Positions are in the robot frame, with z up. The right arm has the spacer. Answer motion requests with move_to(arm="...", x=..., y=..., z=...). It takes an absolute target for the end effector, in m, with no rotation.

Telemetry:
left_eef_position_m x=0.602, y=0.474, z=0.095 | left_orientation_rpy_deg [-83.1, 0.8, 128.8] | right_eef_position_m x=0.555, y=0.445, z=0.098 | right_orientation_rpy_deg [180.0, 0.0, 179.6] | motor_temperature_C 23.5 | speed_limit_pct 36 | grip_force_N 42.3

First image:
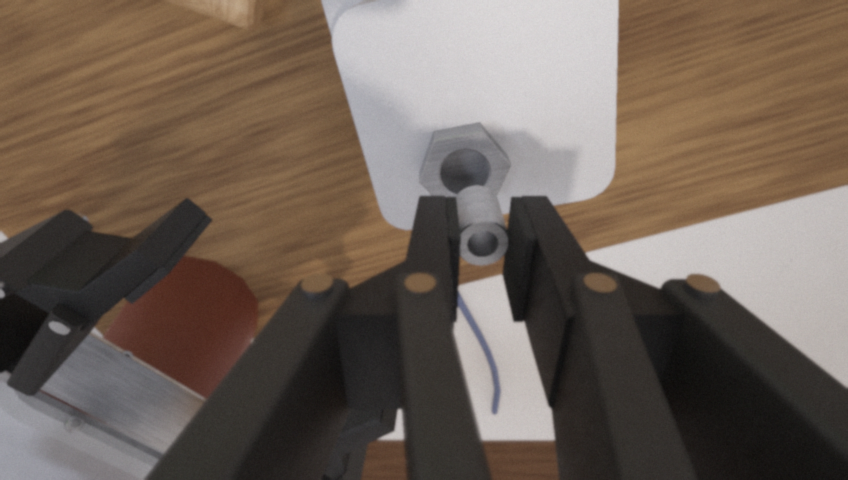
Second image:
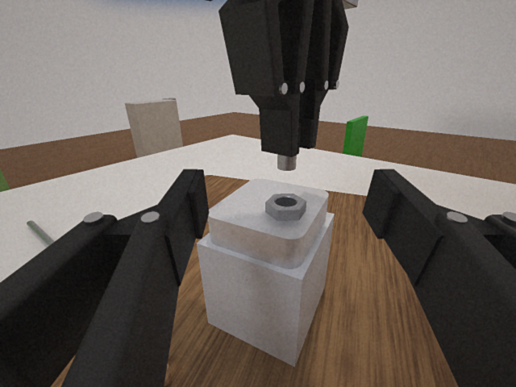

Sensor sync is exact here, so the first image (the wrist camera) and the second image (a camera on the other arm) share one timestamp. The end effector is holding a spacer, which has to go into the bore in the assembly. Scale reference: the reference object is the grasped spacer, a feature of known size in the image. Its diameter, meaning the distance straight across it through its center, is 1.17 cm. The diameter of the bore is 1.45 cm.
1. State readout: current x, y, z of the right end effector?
x=0.555, y=0.445, z=0.098

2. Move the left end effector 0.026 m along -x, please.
move_to(arm="left", x=0.576, y=0.474, z=0.095)
